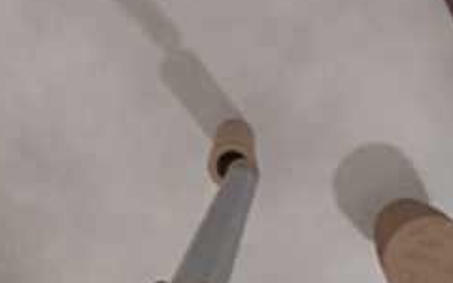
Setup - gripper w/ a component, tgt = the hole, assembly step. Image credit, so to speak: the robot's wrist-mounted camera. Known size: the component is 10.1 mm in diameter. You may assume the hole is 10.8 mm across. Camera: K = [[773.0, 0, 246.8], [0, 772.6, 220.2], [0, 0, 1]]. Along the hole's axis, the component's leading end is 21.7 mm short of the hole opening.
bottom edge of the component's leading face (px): (243, 187)
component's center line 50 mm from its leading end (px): (227, 213)
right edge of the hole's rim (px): (248, 166)
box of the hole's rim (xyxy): [215, 150, 248, 182]
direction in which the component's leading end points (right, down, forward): [0.07, -0.24, 0.97]
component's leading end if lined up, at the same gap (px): (230, 179)
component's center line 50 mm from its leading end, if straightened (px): (242, 214)
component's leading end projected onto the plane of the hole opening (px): (243, 161)

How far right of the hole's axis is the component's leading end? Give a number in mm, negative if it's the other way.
3.8

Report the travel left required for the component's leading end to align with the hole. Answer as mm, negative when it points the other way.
3.8

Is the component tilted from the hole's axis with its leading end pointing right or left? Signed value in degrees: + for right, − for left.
4

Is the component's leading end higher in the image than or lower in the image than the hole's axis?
higher

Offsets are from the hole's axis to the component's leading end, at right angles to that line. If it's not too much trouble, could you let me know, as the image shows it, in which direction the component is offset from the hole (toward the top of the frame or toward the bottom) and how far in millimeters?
Toward the top of the frame, 1.5 mm
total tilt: 4°
